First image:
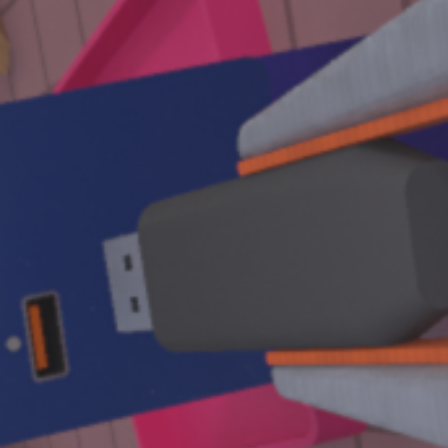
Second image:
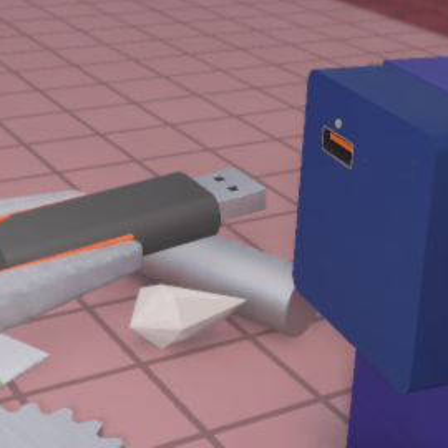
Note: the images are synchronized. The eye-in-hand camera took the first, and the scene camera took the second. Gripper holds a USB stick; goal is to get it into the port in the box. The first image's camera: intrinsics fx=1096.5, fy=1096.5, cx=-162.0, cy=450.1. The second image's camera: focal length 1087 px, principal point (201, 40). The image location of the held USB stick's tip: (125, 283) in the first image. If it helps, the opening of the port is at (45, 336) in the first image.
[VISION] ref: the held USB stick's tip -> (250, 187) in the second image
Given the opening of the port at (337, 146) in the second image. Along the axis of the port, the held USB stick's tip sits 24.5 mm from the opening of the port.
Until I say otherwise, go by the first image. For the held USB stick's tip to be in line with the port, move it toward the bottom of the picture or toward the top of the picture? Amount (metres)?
down, 0.0097 m
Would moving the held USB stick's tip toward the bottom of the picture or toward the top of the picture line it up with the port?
down
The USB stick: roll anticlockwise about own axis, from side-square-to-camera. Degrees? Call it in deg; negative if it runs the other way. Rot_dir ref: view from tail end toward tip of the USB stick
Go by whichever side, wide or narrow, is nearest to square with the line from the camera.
2
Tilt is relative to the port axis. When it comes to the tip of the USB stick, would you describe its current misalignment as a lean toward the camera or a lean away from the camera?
Toward
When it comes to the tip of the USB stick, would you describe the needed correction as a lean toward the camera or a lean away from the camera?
Away
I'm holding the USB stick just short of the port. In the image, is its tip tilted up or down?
Down
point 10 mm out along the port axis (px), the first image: (69, 344)
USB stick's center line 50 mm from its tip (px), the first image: (412, 239)
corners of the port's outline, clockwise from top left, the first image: (24, 300), (54, 293), (65, 372), (36, 378)
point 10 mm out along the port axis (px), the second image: (295, 150)
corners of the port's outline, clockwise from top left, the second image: (324, 127), (352, 145), (350, 167), (322, 147)
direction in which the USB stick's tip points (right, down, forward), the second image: [0.87, -0.17, 0.46]
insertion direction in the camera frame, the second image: [0.92, -0.05, 0.38]
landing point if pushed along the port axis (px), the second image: (357, 176)
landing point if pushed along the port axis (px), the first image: (57, 272)
